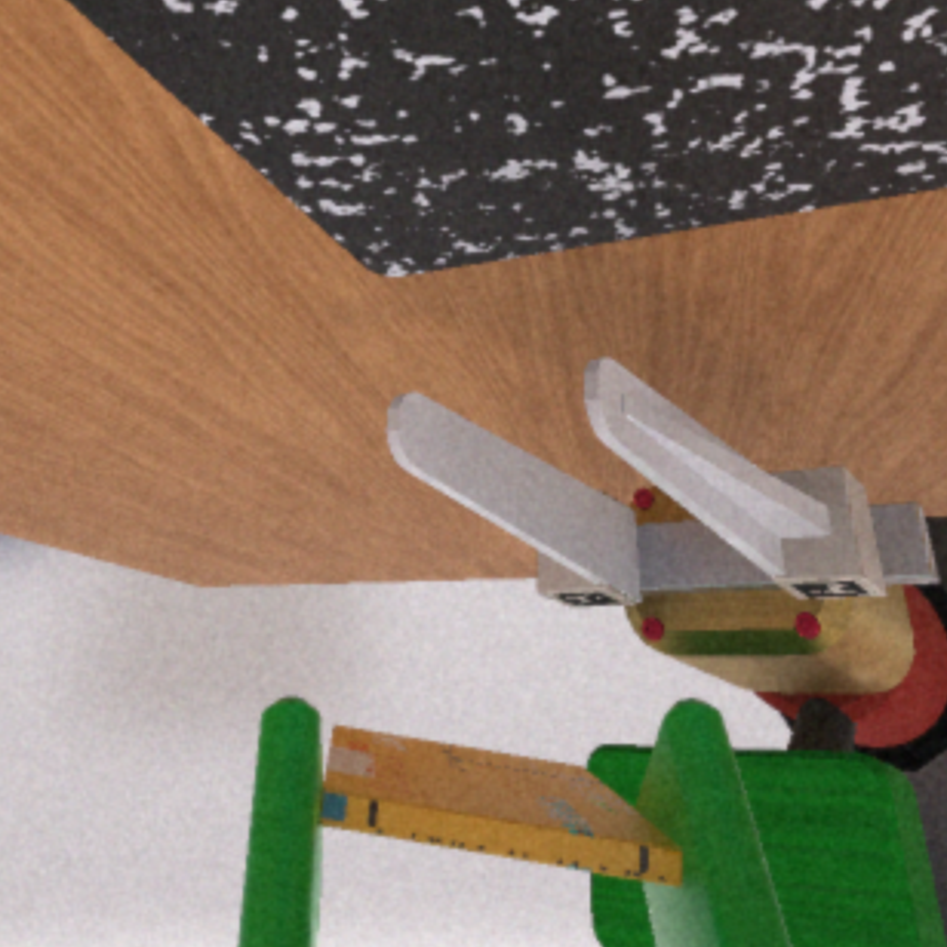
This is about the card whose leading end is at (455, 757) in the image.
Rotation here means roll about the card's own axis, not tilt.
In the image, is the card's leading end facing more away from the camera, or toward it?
away

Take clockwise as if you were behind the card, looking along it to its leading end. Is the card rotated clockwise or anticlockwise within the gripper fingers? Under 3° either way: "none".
clockwise
